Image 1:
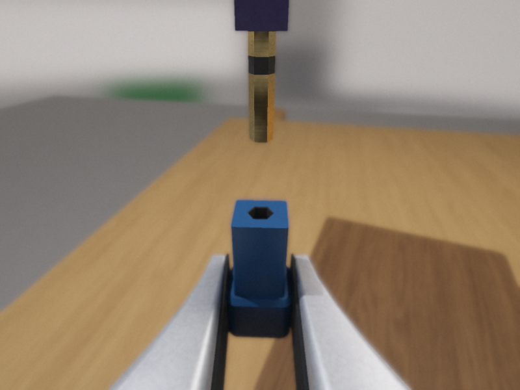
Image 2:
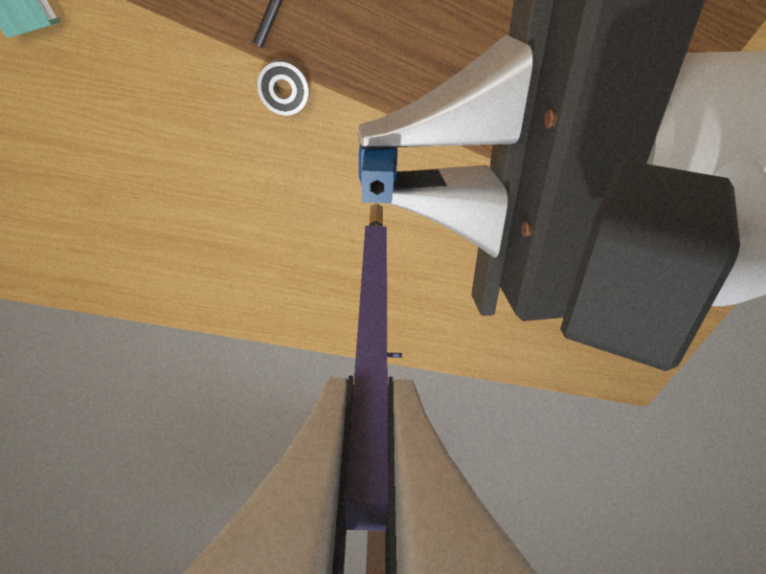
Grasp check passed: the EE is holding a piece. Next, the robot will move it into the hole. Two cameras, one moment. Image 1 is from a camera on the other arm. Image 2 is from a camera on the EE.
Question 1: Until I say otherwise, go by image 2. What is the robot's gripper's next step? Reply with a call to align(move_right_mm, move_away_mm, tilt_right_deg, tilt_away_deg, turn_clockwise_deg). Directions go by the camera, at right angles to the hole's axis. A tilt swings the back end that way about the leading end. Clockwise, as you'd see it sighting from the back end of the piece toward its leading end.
align(0.0, 0.0, 0, 0, 0)
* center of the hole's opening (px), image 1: [260, 212]
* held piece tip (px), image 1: [261, 139]
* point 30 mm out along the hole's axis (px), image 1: [261, 12]
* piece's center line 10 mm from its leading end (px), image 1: [261, 69]
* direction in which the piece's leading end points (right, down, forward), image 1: [-0.01, 0.87, 0.49]
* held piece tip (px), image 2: [376, 209]
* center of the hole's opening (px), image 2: [377, 187]
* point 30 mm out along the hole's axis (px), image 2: [375, 242]
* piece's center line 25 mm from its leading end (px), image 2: [374, 262]
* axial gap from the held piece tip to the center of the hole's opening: 13 mm
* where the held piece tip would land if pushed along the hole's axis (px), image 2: [377, 187]
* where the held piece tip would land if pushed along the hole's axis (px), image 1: [260, 212]
